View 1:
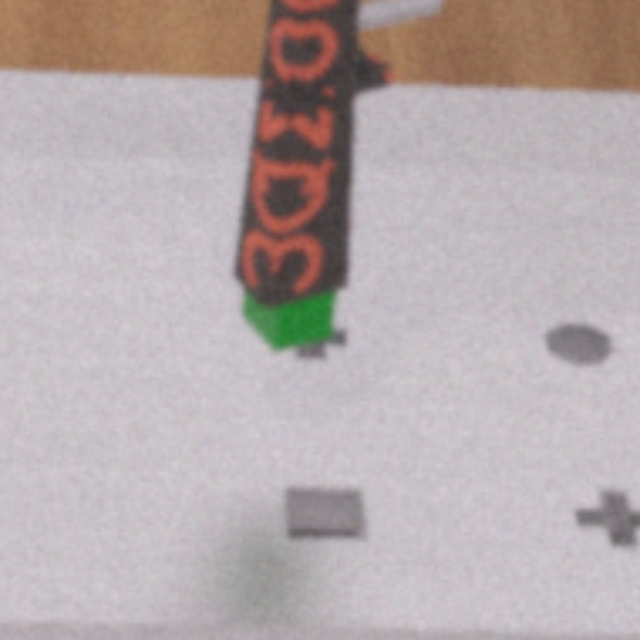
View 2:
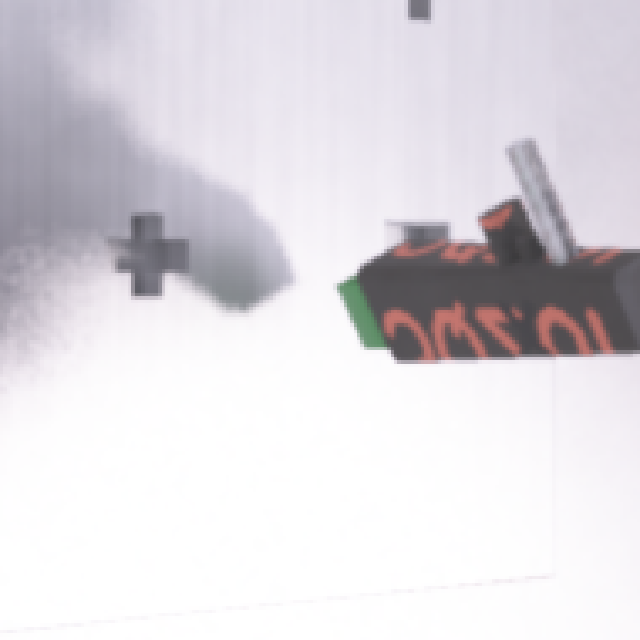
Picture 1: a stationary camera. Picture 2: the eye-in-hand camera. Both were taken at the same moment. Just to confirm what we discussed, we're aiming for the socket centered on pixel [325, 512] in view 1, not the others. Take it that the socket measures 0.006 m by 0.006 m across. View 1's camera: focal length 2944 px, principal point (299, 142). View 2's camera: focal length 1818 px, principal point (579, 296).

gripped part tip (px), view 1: (286, 328)
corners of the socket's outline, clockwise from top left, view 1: (285, 486), (361, 488), (367, 538), (289, 536)
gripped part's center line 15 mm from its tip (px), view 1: (300, 167)
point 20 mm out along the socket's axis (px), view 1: (347, 301)
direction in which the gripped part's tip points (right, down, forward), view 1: [-0.07, 0.84, 0.53]
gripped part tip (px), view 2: (375, 301)
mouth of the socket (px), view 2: (418, 260)
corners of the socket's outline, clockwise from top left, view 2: (385, 222), (450, 224), (450, 297), (385, 297)
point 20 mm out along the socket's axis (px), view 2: (554, 255)
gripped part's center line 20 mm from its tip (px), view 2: (522, 301)
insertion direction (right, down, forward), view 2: [-0.56, 0.00, 0.83]
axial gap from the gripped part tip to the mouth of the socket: 11 mm
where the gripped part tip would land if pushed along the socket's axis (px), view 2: (312, 301)
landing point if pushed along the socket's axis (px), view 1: (276, 434)

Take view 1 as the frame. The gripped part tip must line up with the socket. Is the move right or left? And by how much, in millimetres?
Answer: 4 mm right

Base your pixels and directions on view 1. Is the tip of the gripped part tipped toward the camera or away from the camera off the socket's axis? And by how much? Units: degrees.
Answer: 0.0°

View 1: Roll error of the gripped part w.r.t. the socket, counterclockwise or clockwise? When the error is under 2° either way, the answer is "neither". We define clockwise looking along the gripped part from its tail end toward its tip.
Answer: counterclockwise

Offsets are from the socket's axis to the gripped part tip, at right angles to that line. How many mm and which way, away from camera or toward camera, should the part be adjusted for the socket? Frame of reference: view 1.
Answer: 9 mm toward the camera.

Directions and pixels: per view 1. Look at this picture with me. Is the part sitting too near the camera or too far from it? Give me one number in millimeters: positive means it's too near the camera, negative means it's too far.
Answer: -9 mm

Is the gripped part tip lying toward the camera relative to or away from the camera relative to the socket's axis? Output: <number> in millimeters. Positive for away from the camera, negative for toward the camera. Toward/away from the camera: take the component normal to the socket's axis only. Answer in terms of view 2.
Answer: -10
